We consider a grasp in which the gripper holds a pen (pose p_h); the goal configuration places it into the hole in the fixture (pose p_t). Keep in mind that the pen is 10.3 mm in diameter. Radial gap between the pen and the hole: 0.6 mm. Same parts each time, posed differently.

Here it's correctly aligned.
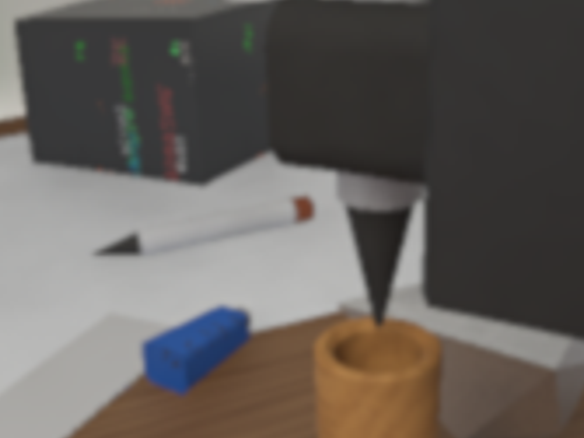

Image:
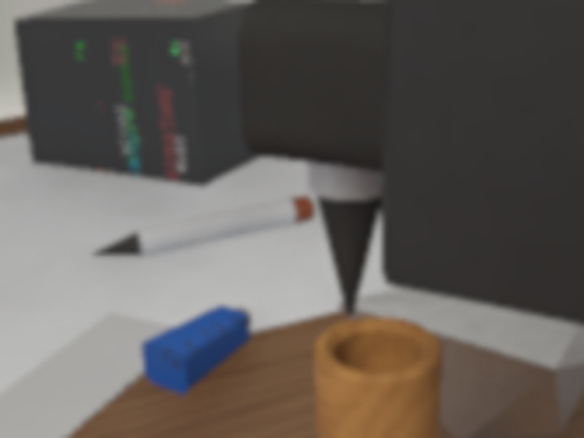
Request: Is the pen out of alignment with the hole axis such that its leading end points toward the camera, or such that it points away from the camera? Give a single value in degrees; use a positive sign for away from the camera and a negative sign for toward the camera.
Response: -1

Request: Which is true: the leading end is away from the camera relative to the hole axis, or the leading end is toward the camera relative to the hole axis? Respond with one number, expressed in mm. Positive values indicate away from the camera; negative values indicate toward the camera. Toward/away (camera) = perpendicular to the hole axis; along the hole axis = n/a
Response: 4.5
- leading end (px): (349, 313)
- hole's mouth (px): (378, 345)

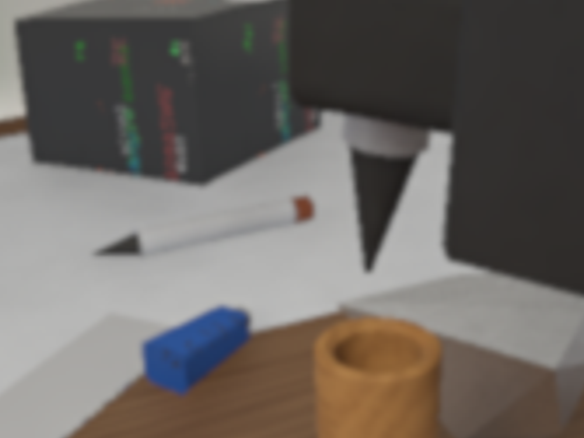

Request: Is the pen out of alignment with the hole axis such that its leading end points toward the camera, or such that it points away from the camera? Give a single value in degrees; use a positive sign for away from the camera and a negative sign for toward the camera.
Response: 3

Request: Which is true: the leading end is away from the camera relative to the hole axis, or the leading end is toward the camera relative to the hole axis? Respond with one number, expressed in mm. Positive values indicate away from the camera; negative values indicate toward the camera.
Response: 2.1
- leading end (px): (367, 271)
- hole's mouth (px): (378, 345)

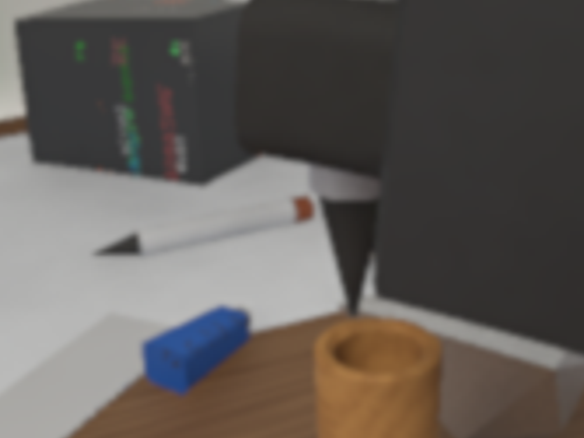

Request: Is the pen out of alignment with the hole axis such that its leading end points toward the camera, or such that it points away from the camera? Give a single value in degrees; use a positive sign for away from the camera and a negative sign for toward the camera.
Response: 0

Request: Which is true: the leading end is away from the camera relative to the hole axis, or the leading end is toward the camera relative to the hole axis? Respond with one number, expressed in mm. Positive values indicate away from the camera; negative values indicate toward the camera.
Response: 1.6
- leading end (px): (353, 315)
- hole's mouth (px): (378, 345)

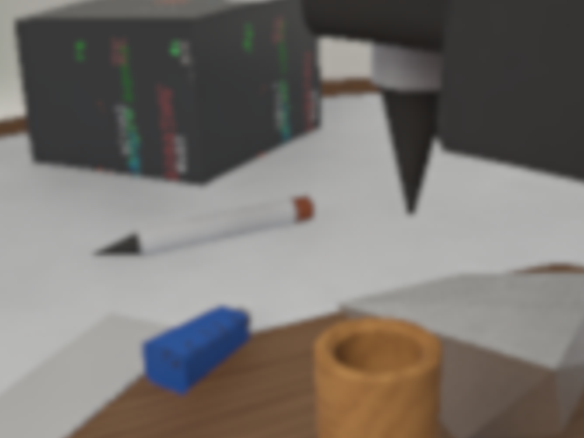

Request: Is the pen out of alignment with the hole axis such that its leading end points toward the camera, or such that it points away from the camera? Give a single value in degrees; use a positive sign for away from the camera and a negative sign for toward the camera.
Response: 0

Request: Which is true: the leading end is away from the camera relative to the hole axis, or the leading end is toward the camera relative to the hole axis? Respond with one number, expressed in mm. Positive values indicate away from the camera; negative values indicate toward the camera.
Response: 7.0
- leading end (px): (410, 214)
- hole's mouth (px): (378, 345)

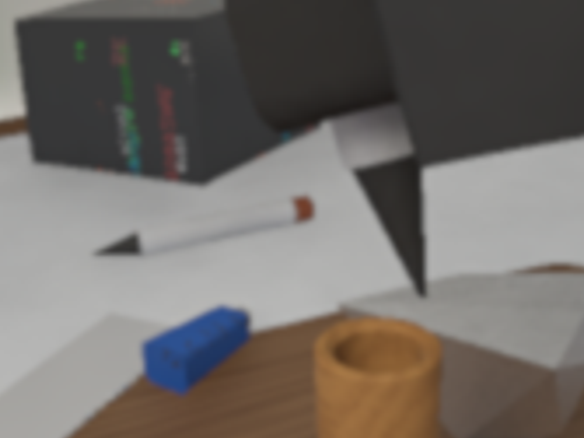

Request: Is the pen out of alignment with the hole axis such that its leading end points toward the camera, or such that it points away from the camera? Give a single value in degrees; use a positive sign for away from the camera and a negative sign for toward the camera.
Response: -13

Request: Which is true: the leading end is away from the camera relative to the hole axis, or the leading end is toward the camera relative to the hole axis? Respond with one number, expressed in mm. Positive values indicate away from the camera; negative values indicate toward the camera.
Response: -2.1
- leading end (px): (423, 296)
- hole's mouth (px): (378, 345)

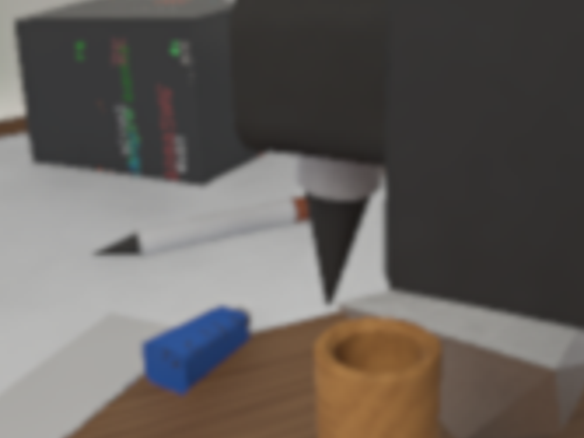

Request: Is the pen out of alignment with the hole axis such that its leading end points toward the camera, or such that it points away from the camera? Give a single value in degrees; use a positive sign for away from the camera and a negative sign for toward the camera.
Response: 6

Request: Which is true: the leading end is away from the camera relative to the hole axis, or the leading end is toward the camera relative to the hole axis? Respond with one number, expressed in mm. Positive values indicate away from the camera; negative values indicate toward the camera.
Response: 3.1
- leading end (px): (328, 303)
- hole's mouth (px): (378, 345)

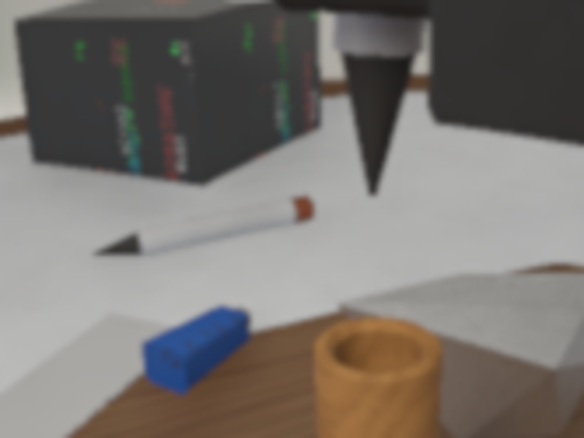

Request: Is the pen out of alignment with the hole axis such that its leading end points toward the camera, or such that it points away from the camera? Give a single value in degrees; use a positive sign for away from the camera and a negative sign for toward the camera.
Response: -4

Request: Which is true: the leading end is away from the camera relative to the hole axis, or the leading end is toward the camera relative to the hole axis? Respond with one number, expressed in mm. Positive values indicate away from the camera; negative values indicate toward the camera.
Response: 1.2
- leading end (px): (372, 195)
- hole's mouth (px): (378, 345)
